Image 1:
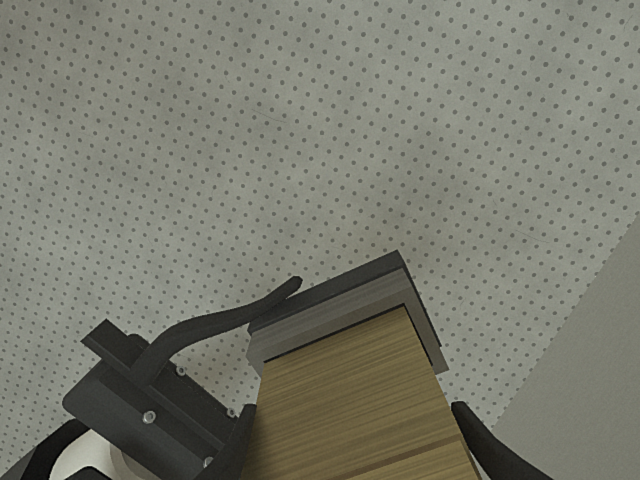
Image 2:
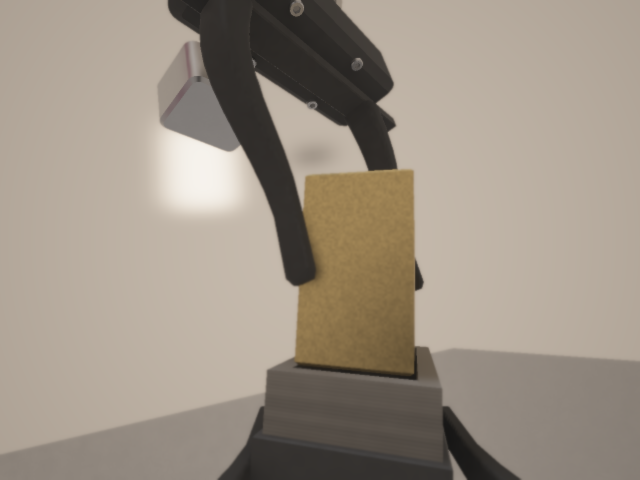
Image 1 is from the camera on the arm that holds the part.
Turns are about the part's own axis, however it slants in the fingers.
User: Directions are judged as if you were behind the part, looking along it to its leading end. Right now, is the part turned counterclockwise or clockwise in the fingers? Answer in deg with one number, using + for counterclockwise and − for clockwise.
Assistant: +25
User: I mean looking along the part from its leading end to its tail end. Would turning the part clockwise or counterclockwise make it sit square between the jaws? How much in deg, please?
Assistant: counterclockwise, 25°
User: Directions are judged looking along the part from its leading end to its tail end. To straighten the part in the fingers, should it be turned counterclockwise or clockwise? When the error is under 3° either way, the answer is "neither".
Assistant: counterclockwise
